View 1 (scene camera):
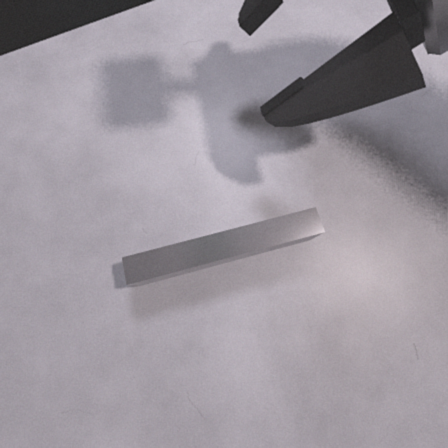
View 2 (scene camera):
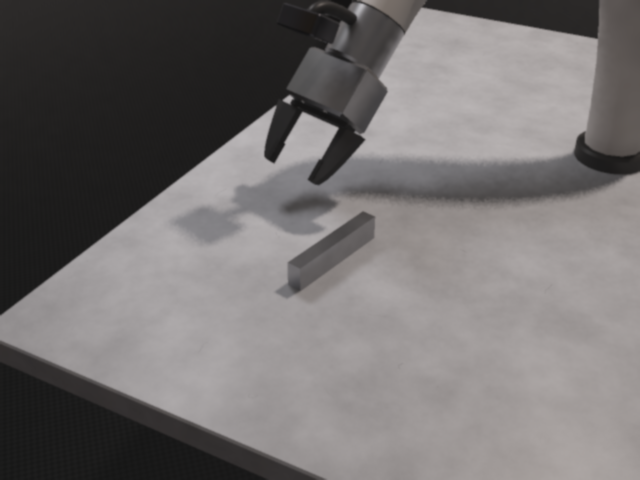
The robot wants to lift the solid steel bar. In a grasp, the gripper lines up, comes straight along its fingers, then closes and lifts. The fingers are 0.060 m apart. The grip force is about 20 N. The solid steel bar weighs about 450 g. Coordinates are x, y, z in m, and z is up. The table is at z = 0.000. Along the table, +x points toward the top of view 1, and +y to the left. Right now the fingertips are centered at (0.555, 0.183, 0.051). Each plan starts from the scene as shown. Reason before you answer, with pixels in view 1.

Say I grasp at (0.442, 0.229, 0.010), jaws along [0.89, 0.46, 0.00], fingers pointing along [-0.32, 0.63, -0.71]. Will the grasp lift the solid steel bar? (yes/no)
Open fingertips: (165, 219) and (203, 300)
Their height above the table: 0.010 m
Way in: clear.
The fingers overlap it by 0.030 m from their tips.
Width at the pads: 0.021 m
Once gripped, the pads press on it head-on.
Weight: about 450 g
Center of mass: (224, 248)
The pads can hold that.
Answer: yes

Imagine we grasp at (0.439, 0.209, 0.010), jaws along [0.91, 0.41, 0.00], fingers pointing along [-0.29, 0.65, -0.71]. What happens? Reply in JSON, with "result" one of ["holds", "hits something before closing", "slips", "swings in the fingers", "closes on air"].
Open fingertips: (195, 222) and (231, 305)
Their height above the table: 0.010 m
Way in: clear.
The fingers overlap it by 0.030 m from their tips.
Width at the pads: 0.018 m
Once gripped, the pads press on it head-on.
Weight: about 450 g
Center of mass: (224, 248)
The pads can hold that.
Answer: {"result": "holds"}

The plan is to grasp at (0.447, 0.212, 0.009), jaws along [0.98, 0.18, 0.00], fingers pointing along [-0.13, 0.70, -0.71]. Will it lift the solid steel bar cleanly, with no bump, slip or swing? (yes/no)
Open fingertips: (202, 209) and (217, 296)
Their height above the table: 0.009 m
Way in: clear.
The fingers overlap it by 0.032 m from their tips.
Width at the pads: 0.018 m
Once gripped, the pads press on it head-on.
Weight: about 450 g
Center of mass: (224, 248)
The pads can hold that.
Answer: yes

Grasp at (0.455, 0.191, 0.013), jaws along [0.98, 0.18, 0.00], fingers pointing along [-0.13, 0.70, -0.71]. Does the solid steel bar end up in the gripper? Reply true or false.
Open fingertips: (231, 196) and (249, 283)
Their height above the table: 0.013 m
Way in: clear.
The fingers overlap it by 0.026 m from their tips.
Width at the pads: 0.018 m
Once gripped, the pads press on it head-on.
Weight: about 450 g
Center of mass: (224, 248)
The pads can hold that.
Answer: true

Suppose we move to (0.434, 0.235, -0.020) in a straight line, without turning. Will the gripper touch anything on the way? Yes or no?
Path of the gripper's tip: (254, 69) to (181, 272)
Height above the table: 0.051 m to -0.020 m
After 0.061 m, a finger hits the solid steel bar at (253, 223).
Answer: Yes
